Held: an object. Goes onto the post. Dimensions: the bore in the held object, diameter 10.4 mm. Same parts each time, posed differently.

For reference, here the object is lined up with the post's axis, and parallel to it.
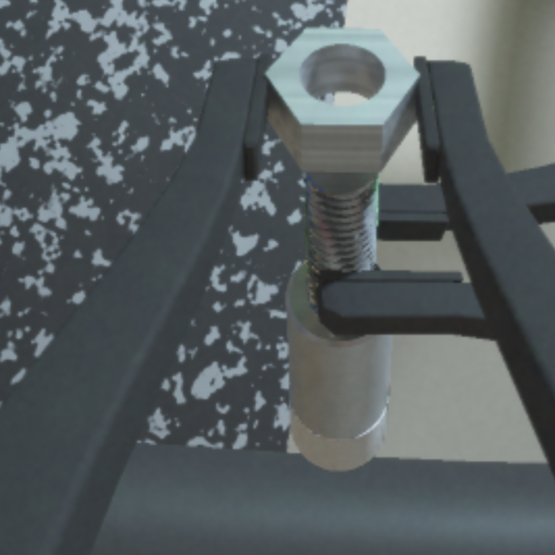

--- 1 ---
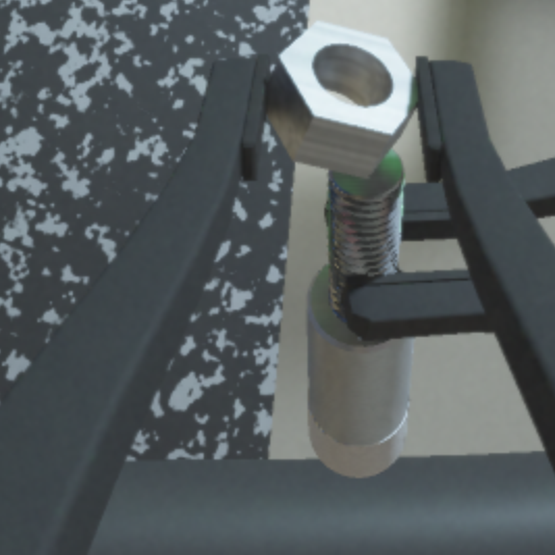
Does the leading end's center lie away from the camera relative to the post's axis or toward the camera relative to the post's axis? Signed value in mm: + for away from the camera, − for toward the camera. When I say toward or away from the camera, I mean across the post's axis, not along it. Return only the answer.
1.6
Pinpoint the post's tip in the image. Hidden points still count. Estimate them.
[366, 167]

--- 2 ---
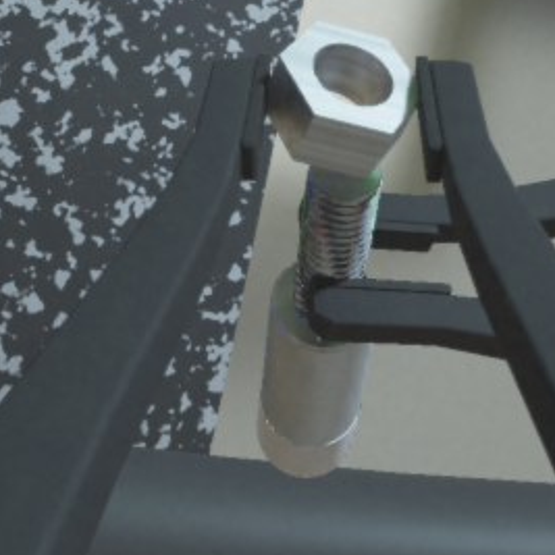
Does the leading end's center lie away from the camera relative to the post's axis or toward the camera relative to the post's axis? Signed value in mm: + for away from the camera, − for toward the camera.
0.1
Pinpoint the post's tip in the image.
[345, 170]

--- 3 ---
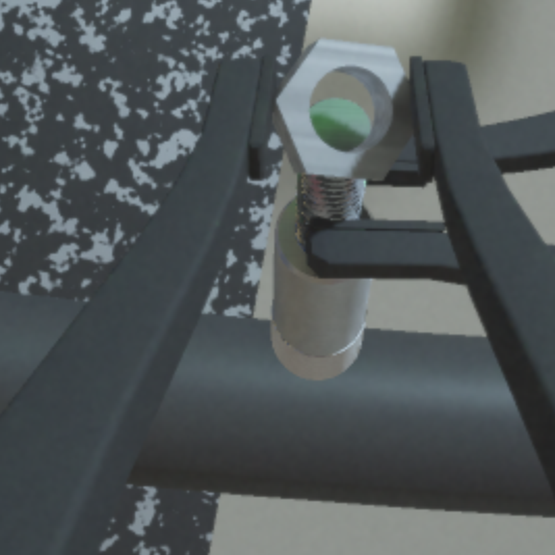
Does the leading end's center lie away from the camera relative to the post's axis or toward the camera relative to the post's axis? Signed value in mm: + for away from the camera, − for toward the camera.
-1.4
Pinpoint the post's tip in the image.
[336, 126]

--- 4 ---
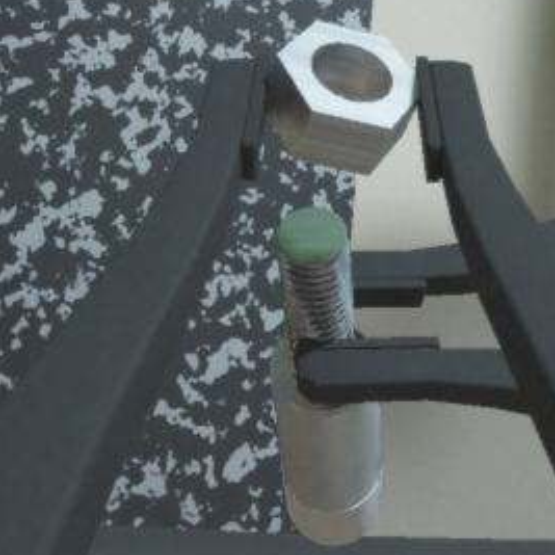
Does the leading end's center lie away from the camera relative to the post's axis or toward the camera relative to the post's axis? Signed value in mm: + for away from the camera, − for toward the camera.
1.1
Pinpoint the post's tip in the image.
[311, 233]
